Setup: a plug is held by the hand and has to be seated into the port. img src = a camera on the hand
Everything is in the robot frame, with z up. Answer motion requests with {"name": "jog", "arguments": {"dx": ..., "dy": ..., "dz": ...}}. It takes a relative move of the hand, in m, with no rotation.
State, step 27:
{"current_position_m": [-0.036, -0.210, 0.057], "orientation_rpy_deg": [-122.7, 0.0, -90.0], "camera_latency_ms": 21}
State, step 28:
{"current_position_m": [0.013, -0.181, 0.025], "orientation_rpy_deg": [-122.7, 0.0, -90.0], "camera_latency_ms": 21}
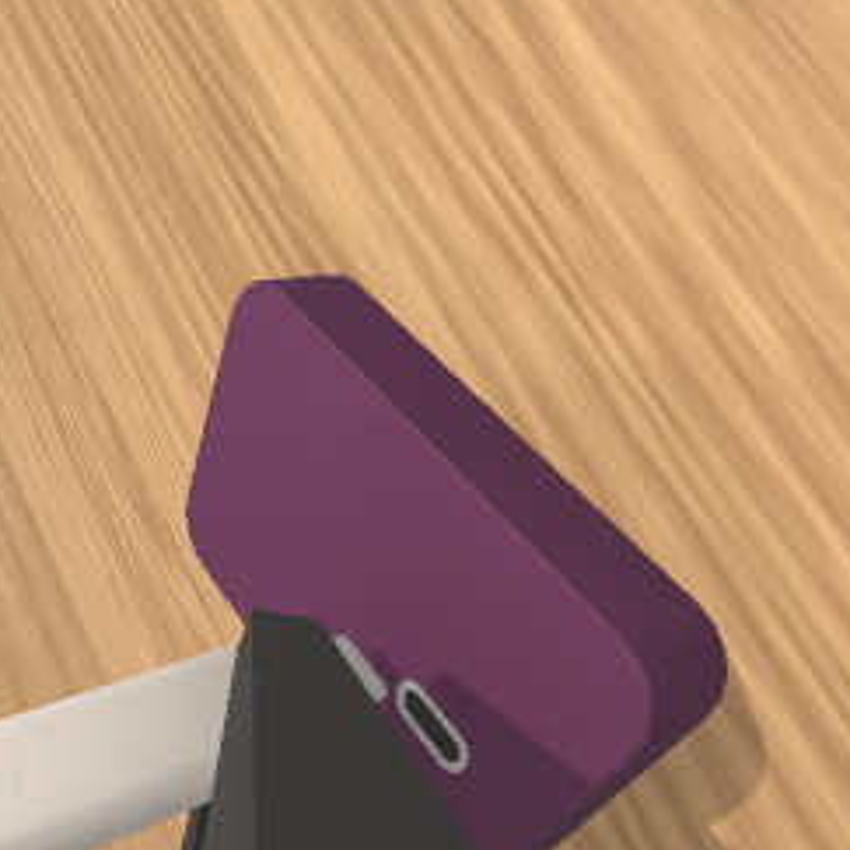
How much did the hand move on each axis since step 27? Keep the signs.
[0.049, 0.029, -0.032]

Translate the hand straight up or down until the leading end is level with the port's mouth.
{"name": "jog", "arguments": {"dx": 0.000, "dy": 0.000, "dz": -0.003}}
